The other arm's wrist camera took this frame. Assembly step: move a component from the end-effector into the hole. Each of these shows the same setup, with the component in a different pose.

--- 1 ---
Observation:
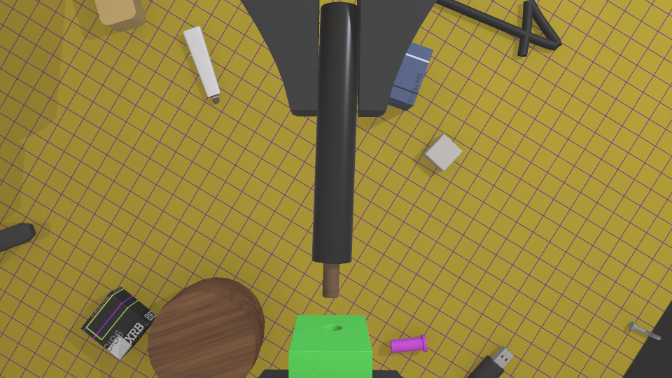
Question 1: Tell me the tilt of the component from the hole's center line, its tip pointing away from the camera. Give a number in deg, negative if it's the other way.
-2

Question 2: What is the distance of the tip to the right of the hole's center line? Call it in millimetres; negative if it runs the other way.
-0.8

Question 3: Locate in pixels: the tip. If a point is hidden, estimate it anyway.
(330, 296)

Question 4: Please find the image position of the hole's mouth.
(333, 327)

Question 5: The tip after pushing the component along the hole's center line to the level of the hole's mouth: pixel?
(330, 325)

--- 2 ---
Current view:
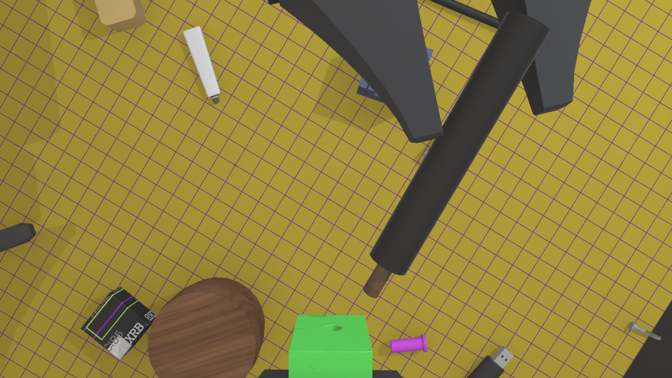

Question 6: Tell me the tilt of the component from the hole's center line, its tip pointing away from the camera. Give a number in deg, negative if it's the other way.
+11

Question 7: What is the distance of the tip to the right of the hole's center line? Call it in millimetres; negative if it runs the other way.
+9.4

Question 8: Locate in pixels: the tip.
(370, 293)

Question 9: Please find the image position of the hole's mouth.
(333, 327)

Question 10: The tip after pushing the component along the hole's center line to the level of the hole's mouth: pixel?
(369, 327)

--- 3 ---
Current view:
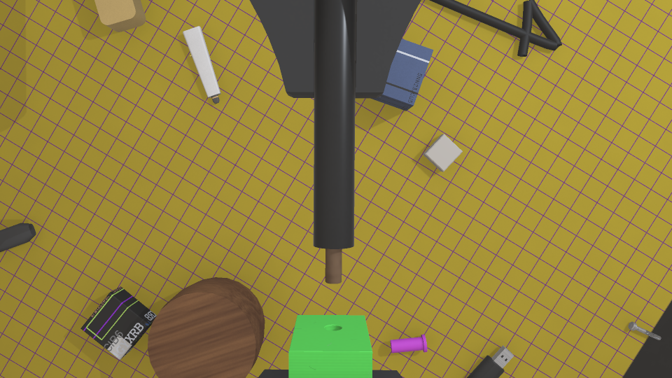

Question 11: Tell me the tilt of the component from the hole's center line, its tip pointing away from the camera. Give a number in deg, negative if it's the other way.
0

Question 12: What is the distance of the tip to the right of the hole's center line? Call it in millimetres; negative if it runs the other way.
0.0

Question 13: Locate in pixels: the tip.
(333, 282)

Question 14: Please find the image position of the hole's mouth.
(333, 327)

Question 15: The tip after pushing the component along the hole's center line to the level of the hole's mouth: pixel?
(333, 327)

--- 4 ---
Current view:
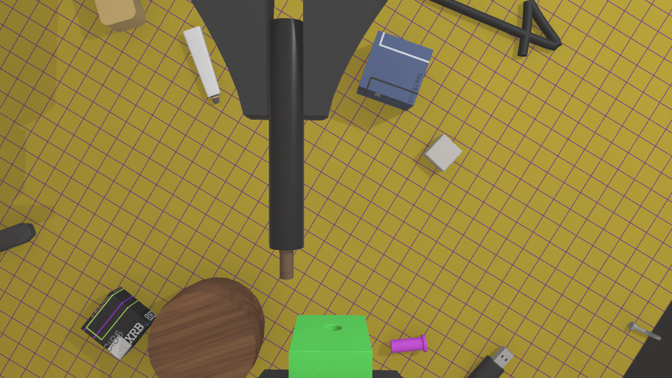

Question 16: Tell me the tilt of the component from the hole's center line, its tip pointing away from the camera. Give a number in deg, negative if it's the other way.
+2

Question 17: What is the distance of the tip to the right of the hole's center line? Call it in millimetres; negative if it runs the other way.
-12.8

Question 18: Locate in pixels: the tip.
(286, 277)

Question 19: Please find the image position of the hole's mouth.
(333, 327)

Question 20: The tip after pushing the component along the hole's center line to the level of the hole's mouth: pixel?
(286, 304)

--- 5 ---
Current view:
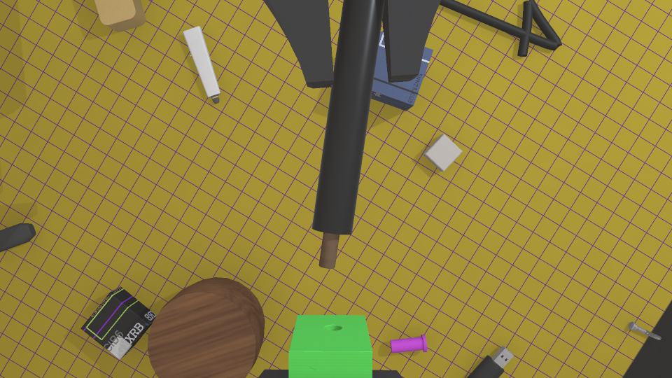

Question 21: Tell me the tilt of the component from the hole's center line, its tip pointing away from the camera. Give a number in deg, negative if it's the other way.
0

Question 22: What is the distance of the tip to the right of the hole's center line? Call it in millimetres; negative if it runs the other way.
-1.7

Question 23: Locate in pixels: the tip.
(326, 266)

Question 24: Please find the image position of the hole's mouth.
(333, 327)

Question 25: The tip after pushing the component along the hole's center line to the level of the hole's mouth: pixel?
(326, 326)

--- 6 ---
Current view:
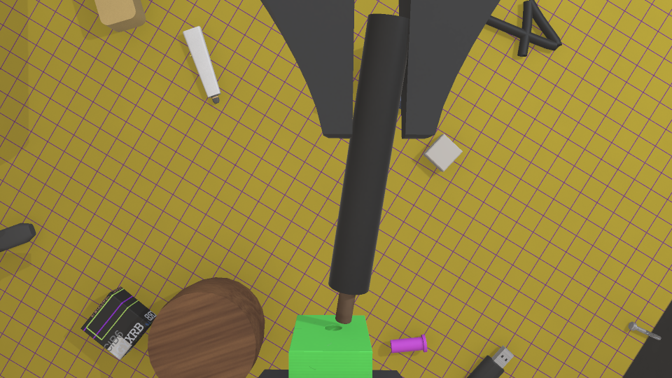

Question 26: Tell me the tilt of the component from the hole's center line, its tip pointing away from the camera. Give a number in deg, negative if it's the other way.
+9

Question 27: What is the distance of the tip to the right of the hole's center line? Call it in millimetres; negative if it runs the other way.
+2.6

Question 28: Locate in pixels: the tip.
(343, 320)

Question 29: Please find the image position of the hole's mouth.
(333, 327)

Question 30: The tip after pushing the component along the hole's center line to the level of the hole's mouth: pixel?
(343, 327)

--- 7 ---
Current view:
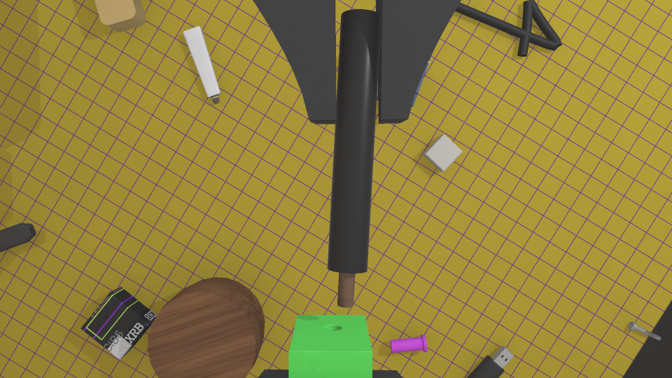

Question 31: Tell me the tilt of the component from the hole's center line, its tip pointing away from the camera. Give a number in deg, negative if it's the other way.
-1

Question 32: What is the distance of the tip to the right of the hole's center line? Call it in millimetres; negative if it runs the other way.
+3.1

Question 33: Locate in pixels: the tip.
(345, 305)

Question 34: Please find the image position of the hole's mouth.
(333, 327)

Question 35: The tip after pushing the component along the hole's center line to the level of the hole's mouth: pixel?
(345, 326)

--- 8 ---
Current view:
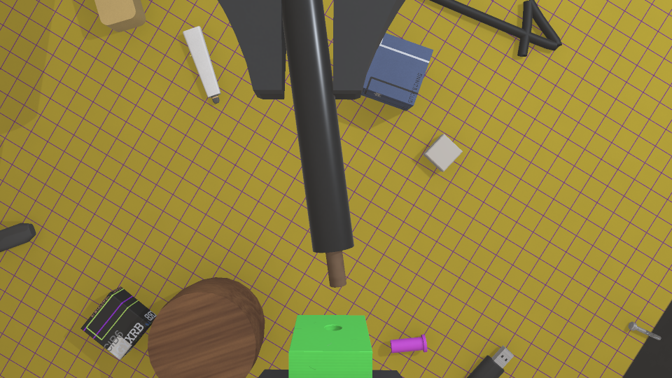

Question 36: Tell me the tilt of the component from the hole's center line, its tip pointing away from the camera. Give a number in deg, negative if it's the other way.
0

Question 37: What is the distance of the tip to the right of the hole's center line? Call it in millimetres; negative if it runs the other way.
+1.2

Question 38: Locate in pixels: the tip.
(338, 285)

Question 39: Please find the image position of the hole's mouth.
(333, 327)

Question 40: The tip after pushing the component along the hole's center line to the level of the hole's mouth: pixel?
(337, 331)
